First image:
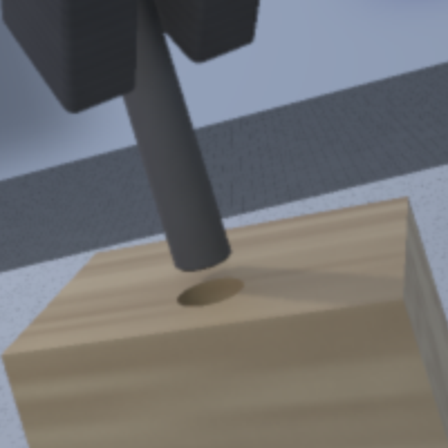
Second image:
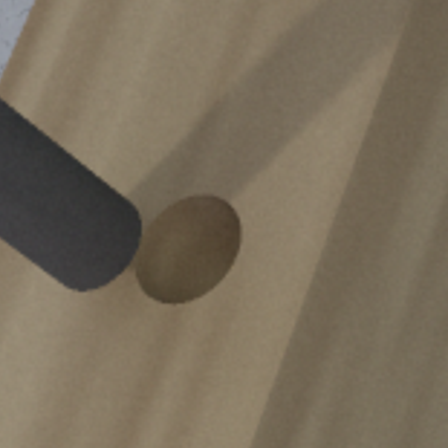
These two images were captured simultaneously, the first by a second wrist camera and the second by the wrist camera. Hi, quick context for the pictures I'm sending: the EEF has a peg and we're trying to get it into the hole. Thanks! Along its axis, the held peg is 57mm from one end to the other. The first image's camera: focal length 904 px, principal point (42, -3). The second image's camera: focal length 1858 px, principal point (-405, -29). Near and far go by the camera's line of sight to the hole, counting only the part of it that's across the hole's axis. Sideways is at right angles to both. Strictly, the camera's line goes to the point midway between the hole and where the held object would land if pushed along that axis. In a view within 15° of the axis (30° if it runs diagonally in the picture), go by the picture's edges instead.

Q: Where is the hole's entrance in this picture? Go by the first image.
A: (210, 292)

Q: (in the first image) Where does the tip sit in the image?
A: (203, 261)

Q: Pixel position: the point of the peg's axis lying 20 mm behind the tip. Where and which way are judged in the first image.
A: (160, 120)

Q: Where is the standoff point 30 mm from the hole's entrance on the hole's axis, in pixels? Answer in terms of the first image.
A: (141, 69)

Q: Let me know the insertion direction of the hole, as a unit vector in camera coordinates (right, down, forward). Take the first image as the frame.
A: [0.29, 0.96, -0.02]

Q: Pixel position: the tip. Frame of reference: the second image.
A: (99, 245)

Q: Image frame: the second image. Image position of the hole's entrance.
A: (187, 248)

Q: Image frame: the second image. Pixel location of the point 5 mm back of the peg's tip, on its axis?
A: (58, 213)

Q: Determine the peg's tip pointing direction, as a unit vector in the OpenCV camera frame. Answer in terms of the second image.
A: [0.72, 0.53, 0.44]

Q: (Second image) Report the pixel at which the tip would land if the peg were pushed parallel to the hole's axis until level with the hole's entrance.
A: (116, 258)

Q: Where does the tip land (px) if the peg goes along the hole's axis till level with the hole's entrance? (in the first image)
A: (208, 276)

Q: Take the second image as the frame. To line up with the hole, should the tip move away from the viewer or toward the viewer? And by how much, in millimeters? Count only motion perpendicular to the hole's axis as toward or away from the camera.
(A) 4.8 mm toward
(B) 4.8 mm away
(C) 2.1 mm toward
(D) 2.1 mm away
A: A

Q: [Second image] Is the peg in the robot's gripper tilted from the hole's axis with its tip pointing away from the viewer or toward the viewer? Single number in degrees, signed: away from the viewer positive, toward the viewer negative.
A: 0

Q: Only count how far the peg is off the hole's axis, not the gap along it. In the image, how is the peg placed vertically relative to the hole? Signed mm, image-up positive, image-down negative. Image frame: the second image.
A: -3.8 mm

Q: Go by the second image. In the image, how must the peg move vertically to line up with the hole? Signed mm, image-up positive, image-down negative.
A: +3.8 mm
